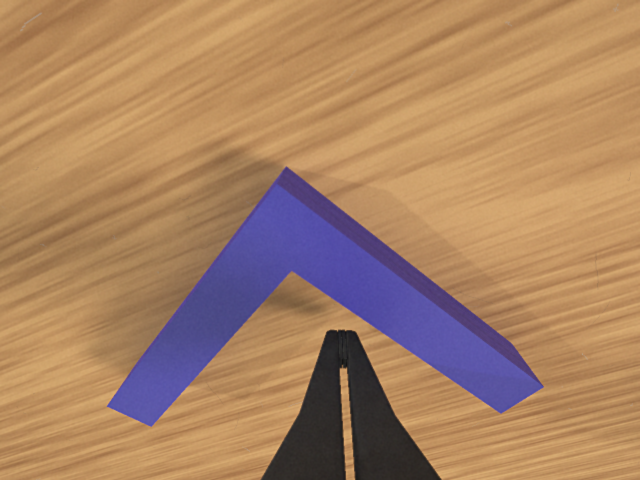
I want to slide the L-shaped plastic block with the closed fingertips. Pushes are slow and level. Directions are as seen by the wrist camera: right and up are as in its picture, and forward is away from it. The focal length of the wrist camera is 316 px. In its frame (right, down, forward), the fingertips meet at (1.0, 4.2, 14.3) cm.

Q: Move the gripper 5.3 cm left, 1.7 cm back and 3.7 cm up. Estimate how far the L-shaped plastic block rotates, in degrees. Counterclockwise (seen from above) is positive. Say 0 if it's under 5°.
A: 0

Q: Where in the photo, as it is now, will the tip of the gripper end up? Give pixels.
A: (210, 253)

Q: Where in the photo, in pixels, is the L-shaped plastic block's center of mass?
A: (309, 311)
